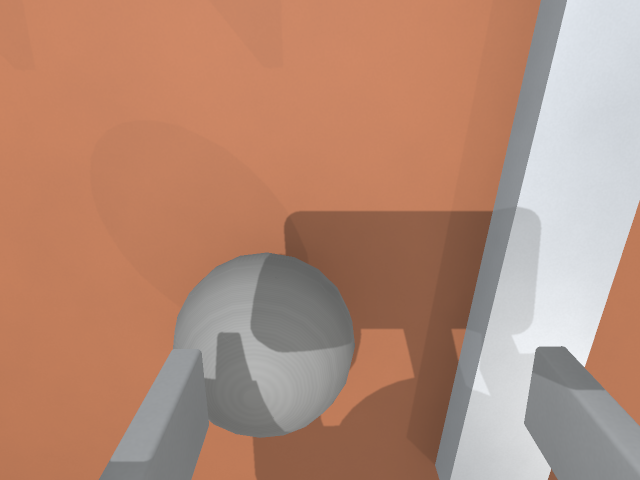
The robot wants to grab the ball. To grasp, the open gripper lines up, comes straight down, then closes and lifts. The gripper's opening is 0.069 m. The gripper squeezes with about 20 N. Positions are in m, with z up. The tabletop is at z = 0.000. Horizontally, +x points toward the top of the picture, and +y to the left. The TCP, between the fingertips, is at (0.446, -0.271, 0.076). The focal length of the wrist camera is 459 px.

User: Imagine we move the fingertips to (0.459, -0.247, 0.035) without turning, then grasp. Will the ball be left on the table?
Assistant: Yes
